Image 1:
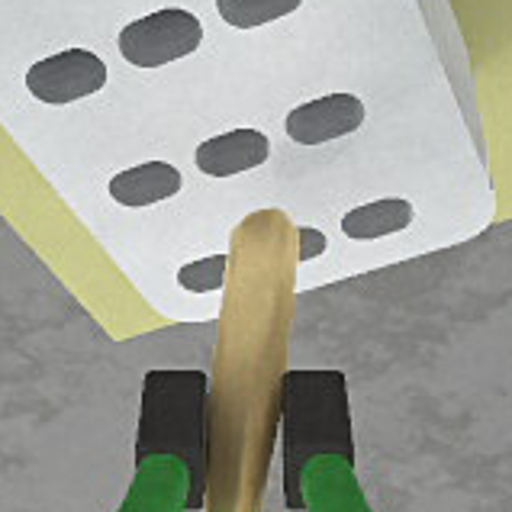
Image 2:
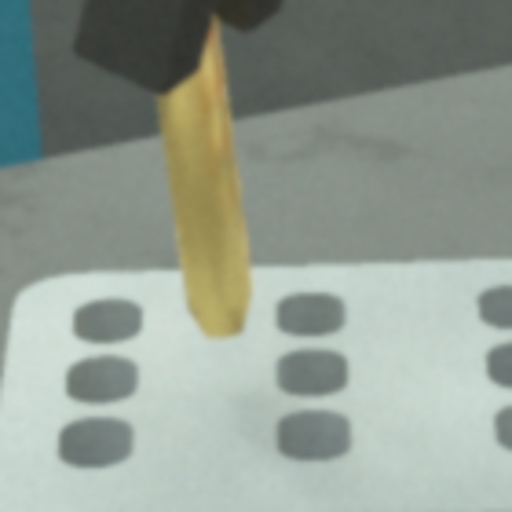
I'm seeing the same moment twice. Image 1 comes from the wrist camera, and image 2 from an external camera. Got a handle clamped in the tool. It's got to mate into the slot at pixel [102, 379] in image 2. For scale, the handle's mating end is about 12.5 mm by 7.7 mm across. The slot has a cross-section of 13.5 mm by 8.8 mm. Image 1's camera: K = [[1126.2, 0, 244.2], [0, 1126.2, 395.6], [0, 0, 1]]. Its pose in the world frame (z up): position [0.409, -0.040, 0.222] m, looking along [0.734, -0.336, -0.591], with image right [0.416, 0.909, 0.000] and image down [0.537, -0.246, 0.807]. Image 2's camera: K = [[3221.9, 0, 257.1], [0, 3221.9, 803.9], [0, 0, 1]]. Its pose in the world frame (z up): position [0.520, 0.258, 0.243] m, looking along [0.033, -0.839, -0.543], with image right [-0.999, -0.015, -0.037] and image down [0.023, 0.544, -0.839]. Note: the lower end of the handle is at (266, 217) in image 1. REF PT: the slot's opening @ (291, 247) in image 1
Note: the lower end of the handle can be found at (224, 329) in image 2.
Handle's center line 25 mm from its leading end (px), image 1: (252, 342)
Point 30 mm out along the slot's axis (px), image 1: (296, 375)
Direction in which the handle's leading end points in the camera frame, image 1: [0.10, -0.88, 0.46]
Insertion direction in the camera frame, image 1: [0.00, -0.81, 0.59]
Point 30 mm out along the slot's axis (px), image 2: (85, 143)
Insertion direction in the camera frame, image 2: [0.04, 0.84, 0.54]
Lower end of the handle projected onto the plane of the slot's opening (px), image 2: (226, 381)
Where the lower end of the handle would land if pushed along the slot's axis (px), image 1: (266, 190)
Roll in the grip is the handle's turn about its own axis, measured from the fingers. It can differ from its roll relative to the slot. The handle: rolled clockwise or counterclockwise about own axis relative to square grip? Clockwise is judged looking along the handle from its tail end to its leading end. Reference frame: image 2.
Counterclockwise
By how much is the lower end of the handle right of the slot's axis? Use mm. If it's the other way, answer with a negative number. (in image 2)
+15.0
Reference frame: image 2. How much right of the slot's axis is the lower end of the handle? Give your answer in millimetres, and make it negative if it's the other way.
+15.0
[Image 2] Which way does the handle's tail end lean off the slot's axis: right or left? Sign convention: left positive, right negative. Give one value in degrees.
+5
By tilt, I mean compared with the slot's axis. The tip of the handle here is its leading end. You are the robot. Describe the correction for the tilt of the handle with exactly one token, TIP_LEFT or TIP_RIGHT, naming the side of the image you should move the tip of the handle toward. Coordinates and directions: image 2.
TIP_LEFT
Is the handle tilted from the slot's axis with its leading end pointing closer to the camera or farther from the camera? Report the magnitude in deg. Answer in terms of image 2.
9 degrees closer
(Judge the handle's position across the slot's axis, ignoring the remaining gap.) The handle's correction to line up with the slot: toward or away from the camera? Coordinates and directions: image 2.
Away
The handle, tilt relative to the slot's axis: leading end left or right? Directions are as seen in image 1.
Right
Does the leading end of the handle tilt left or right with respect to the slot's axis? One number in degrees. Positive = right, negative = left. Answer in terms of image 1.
+6
